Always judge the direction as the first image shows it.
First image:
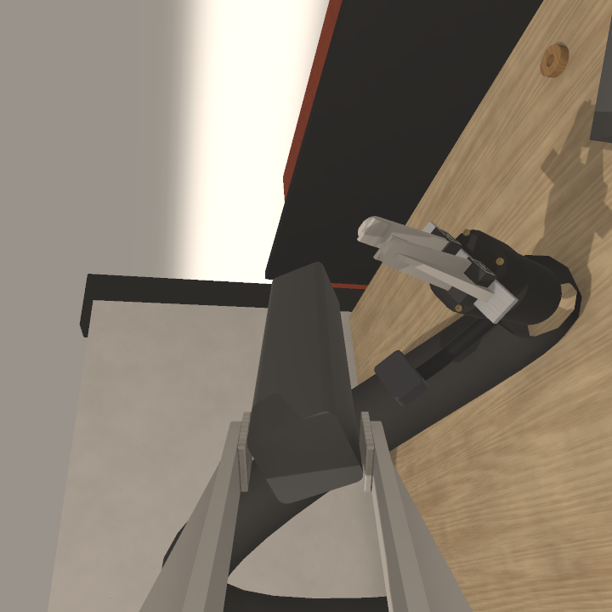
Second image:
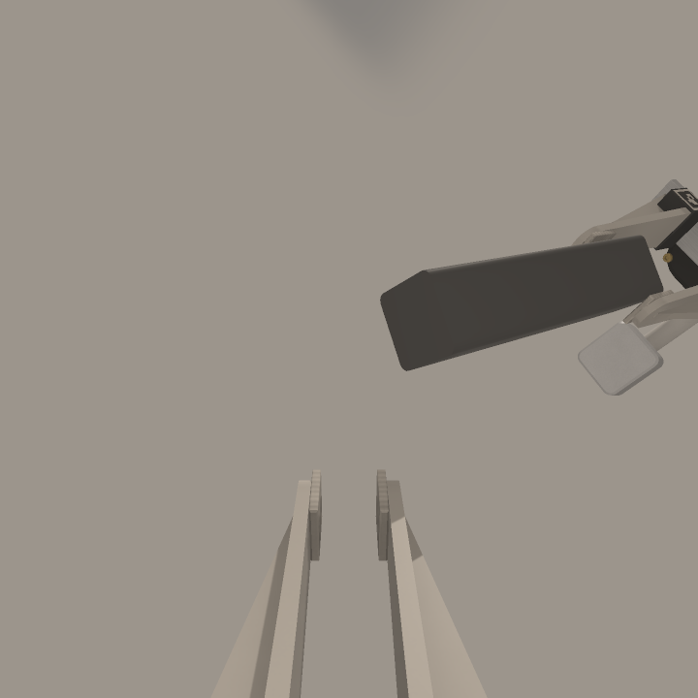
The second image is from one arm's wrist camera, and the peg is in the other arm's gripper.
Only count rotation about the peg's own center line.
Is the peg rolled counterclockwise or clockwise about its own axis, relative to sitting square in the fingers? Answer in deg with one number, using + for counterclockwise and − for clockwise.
23

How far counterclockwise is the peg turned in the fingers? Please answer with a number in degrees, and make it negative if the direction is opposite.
23
